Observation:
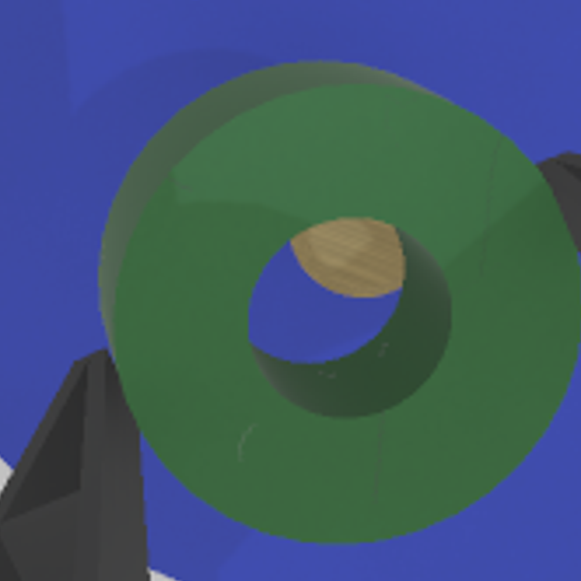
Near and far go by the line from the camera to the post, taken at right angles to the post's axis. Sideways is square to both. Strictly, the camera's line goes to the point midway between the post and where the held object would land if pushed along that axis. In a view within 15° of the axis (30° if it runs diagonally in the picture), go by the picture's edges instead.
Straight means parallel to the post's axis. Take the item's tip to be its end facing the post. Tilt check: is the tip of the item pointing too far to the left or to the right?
left

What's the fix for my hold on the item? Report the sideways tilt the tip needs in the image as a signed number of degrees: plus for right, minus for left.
6.0°

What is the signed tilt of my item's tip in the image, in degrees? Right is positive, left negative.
-6.0°

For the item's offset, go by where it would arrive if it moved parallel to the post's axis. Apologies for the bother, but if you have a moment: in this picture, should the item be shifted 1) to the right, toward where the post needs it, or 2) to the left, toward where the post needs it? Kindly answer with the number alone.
1

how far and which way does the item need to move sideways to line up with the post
6.4 mm right
